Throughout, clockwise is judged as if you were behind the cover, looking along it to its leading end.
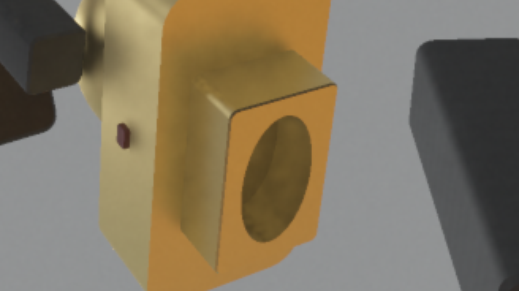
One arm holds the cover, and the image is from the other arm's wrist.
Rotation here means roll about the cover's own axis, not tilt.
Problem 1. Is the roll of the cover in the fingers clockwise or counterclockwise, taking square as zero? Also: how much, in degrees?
clockwise, 3°
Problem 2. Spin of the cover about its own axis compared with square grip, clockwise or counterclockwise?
clockwise
